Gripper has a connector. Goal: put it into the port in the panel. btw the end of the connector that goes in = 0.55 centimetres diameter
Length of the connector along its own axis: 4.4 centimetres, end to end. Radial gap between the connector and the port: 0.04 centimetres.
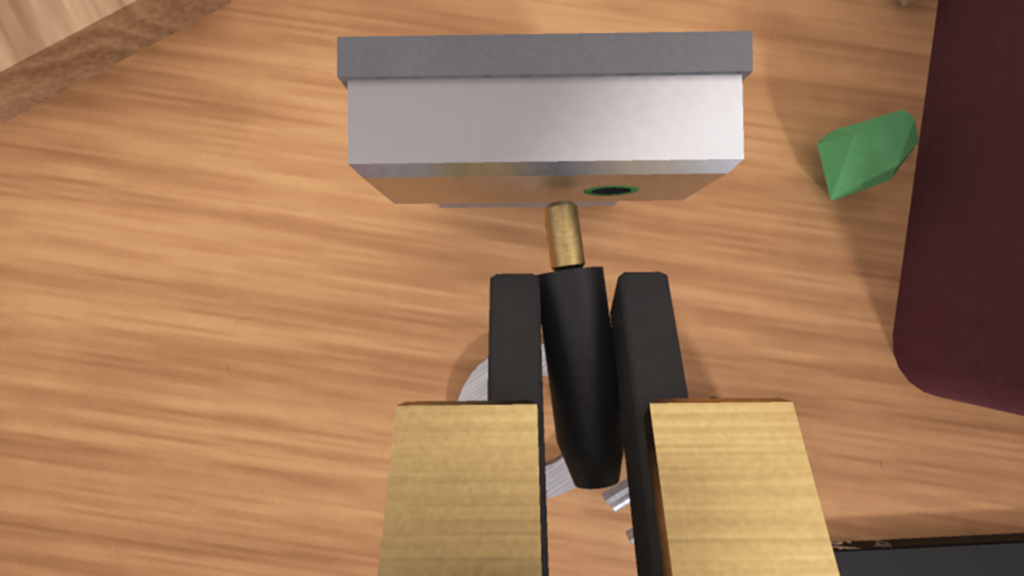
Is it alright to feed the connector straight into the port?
Not yet. Swing the connector's tail end 7 deg left, pivoting on its tip. Shift the connector 8 mm right and 1 mm toward the camera. Then slide it straight in.
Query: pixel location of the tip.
(559, 203)
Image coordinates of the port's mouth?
(610, 190)
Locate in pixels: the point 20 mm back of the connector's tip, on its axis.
(576, 327)
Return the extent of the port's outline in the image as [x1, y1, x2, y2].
[590, 186, 631, 194]
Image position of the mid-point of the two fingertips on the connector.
(575, 291)
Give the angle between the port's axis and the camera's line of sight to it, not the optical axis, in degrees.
80
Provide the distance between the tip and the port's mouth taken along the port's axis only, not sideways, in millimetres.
1
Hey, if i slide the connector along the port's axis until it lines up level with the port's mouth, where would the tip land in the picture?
(559, 194)
